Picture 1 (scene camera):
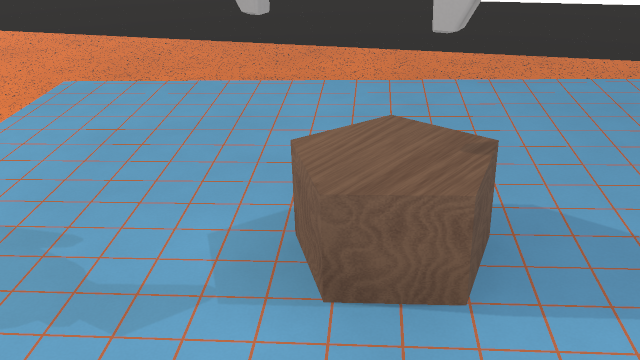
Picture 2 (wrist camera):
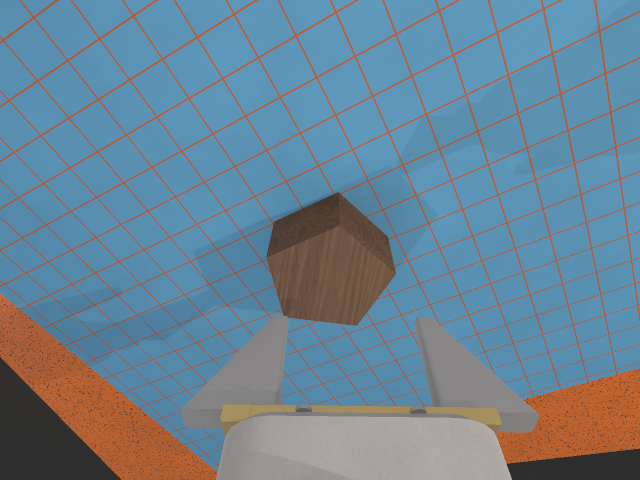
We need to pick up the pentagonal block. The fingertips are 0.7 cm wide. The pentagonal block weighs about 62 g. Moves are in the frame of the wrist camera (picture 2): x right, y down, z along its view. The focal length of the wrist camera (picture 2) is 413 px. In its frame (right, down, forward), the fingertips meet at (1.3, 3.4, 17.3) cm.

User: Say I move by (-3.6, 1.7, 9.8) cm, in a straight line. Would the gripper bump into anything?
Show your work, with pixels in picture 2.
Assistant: Path of the gripper's tip: (351, 321) to (285, 317)
Height above the table: 7.7 cm to 0.5 cm
After 6.3 cm, a finger hits the pentagonal block at (354, 316).
Answer: Yes

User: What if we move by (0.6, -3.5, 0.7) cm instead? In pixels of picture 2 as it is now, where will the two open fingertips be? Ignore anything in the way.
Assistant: (302, 236) and (424, 236)

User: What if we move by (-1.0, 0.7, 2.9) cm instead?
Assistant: (272, 323) and (381, 324)
